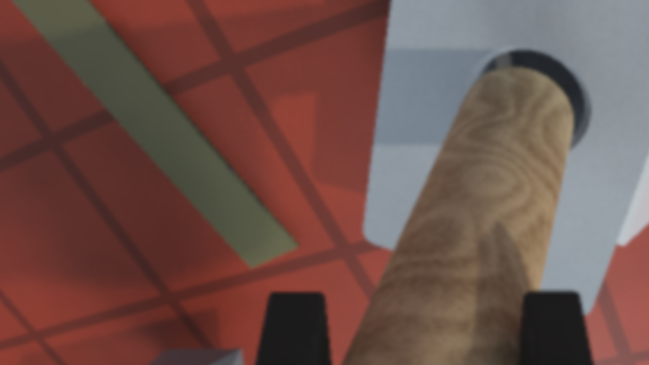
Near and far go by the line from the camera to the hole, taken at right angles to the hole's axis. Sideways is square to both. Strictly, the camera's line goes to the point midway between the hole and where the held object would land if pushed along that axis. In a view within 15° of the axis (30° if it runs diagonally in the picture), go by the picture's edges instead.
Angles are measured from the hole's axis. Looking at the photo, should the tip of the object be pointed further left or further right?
It should be pointed further right.
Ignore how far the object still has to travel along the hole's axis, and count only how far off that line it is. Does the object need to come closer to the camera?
No.
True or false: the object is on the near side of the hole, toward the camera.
True
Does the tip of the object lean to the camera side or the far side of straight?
It leans to the far side, by 6°.
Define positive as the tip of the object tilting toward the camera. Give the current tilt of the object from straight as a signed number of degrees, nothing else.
-6
